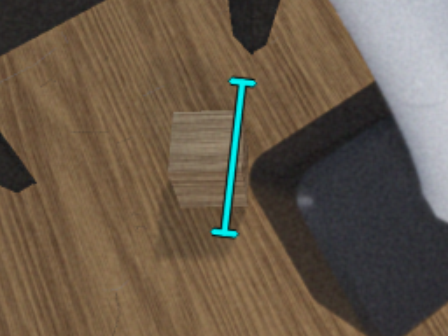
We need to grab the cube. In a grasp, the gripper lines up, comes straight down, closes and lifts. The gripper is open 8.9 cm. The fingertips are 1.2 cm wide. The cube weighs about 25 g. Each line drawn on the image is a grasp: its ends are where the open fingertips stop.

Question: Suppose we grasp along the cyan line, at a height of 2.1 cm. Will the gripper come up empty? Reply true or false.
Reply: false
